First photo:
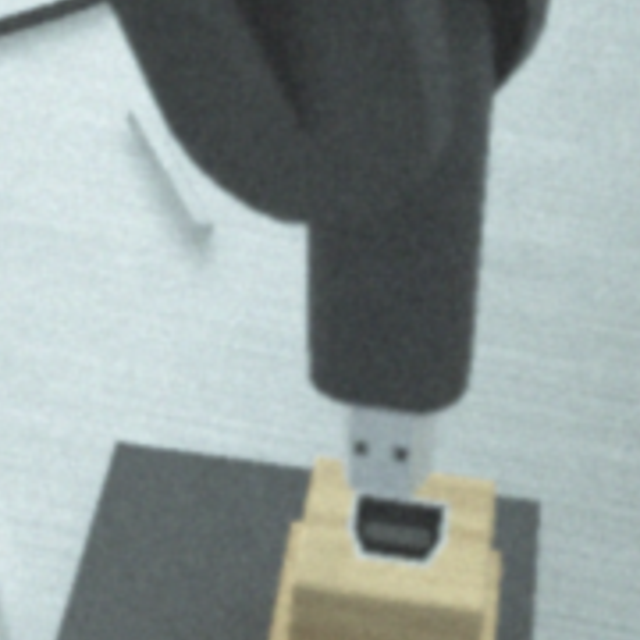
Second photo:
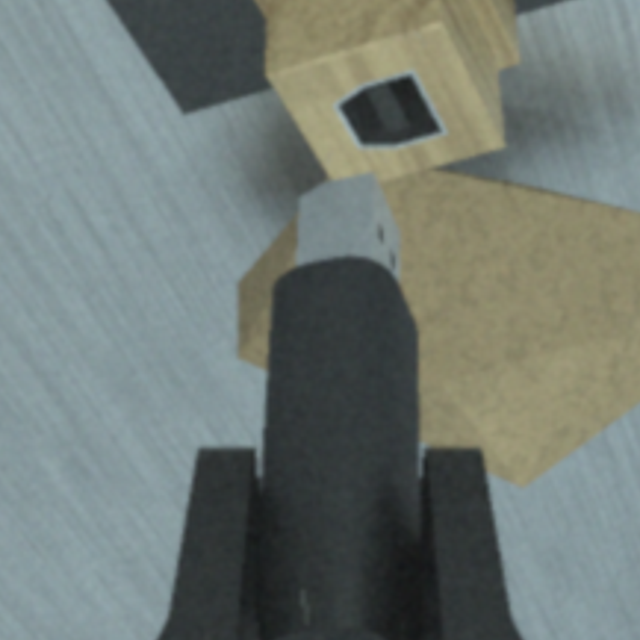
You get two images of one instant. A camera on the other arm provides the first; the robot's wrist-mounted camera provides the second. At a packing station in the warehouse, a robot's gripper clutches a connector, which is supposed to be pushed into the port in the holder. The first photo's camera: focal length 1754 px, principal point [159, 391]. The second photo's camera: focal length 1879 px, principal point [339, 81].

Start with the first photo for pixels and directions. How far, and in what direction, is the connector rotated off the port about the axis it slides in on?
4 degrees clockwise

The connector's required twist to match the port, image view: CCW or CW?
CCW

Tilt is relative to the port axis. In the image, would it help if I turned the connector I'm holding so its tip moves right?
No

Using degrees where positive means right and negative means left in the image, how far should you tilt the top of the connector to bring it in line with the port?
4°

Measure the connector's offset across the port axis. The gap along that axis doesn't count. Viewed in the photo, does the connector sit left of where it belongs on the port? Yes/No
Yes

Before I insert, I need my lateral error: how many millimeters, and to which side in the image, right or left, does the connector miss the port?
1.8 mm, left

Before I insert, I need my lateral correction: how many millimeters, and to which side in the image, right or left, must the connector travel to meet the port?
1.8 mm, right

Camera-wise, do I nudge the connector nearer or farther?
farther

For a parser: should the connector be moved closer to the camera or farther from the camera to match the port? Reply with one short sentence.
It should be moved farther from the camera.
